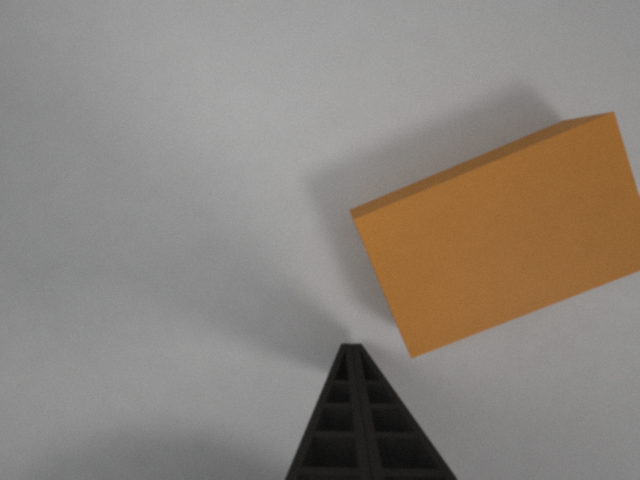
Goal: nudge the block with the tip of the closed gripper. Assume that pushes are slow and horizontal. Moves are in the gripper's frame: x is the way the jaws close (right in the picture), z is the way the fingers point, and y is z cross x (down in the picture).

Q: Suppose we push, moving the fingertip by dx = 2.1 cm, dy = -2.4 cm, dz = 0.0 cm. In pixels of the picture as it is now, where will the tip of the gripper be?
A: (414, 300)

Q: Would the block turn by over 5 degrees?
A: No.

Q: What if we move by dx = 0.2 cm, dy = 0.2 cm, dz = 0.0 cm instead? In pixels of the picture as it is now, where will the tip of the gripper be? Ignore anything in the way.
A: (354, 371)

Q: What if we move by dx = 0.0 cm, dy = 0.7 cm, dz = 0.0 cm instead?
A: (350, 383)

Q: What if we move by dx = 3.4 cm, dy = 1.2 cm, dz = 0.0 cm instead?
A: (443, 399)

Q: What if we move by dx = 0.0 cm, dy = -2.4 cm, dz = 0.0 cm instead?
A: (352, 299)
